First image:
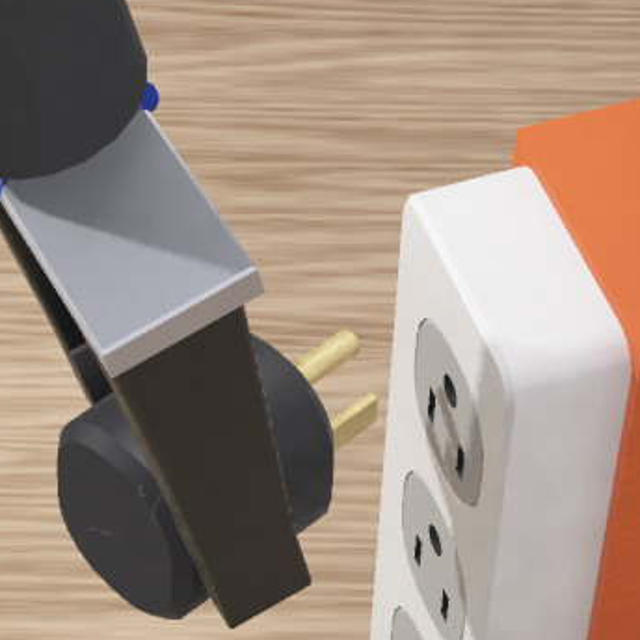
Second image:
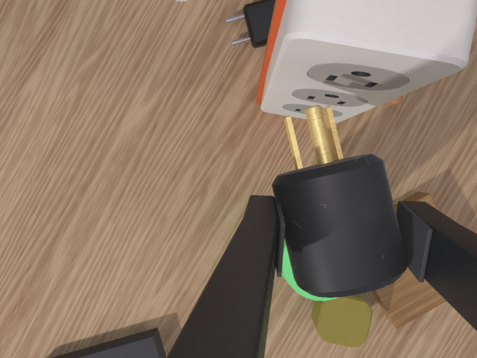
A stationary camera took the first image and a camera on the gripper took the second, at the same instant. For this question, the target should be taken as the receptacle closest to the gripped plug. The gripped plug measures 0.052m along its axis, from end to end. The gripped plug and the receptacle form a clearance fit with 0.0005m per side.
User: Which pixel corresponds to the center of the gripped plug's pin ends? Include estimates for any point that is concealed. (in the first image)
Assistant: (350, 364)
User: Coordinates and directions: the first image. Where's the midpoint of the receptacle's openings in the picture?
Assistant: (447, 414)
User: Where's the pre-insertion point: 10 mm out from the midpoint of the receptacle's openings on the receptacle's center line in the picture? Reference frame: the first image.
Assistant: (390, 429)
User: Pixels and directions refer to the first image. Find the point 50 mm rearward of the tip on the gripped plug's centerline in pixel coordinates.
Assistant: (123, 522)
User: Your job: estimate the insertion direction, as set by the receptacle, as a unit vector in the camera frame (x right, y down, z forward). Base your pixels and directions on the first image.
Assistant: [0.95, -0.25, 0.19]
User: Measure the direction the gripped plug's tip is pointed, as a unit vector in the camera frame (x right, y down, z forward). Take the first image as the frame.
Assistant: [0.75, -0.51, 0.43]
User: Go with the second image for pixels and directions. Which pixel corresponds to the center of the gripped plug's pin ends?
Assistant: (309, 109)
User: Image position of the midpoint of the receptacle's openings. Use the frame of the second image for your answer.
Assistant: (355, 78)
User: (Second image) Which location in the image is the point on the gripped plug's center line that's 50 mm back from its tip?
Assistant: (347, 270)
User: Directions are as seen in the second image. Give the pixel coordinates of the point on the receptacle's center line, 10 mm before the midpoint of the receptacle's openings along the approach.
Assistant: (349, 110)
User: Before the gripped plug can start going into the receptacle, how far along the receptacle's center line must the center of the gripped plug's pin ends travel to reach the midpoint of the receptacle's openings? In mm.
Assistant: 12 mm
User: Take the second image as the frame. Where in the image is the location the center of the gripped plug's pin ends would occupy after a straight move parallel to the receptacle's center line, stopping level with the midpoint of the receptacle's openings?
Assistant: (316, 68)
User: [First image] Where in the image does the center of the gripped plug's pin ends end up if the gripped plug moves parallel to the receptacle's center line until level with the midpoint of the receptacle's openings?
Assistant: (420, 345)
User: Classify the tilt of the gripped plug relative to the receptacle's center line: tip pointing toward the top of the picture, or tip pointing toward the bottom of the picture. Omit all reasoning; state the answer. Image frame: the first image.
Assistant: up
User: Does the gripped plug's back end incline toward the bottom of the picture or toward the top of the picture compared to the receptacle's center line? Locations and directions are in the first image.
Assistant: down
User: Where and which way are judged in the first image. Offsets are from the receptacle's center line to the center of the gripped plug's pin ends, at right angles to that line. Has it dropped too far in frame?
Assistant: No
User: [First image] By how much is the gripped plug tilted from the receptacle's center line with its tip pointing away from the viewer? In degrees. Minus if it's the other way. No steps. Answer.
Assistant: 15
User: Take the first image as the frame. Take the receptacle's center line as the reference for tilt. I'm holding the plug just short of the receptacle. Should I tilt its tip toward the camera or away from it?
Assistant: Toward the camera.
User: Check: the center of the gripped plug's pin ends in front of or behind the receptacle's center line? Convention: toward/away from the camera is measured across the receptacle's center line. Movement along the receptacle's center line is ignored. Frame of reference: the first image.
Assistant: behind
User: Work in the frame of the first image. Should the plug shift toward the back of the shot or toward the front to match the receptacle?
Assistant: Toward the front
